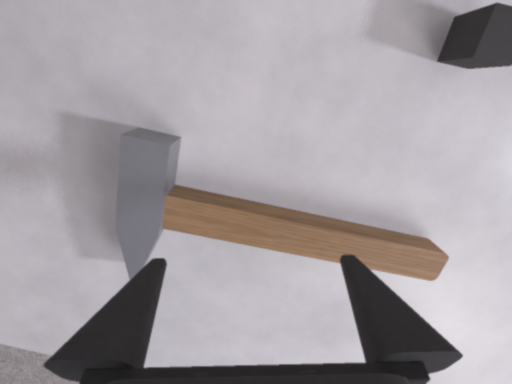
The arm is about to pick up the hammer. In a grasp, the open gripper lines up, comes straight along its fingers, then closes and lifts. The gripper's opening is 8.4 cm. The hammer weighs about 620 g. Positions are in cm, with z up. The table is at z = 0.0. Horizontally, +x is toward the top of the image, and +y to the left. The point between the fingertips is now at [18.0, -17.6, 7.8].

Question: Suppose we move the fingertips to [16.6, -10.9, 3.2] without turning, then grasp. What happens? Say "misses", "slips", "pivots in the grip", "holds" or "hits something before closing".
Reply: misses
